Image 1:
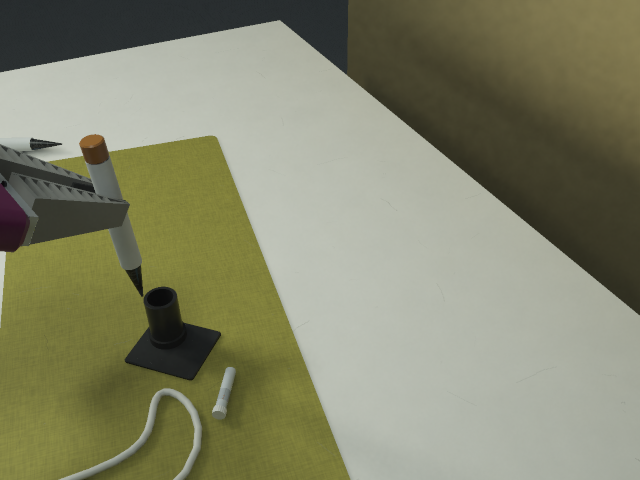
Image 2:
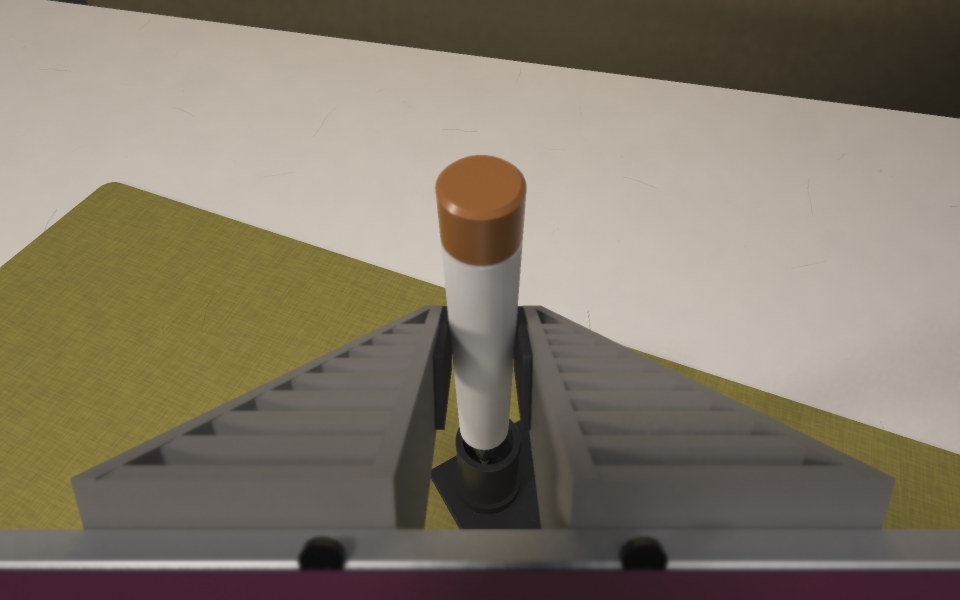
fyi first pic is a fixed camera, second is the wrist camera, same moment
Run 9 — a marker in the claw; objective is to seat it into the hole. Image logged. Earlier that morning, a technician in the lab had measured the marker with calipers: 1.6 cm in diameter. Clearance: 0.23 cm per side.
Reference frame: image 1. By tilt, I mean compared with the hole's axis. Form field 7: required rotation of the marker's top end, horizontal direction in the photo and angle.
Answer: Right, 3°

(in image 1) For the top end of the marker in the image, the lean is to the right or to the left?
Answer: left

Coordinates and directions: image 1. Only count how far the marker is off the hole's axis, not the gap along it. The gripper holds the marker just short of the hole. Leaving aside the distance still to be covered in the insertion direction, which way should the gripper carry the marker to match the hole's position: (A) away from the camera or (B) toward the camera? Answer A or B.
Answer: A

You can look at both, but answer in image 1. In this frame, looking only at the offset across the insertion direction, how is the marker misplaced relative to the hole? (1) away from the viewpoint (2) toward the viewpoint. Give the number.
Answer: 2

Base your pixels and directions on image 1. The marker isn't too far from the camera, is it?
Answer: No, it isn't.

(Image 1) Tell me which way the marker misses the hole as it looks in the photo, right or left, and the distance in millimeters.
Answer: Left, 13.1 millimeters
